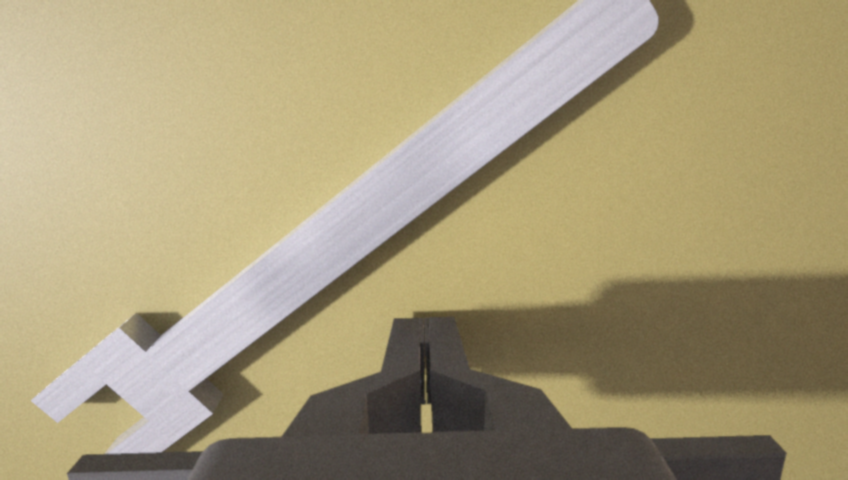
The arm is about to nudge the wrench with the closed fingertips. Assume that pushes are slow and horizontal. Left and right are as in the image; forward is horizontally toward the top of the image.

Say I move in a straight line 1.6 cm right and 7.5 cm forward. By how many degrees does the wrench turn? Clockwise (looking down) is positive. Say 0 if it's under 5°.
-12

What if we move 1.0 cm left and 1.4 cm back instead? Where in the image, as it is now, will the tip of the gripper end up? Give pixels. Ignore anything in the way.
(392, 388)

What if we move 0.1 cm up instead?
(424, 349)
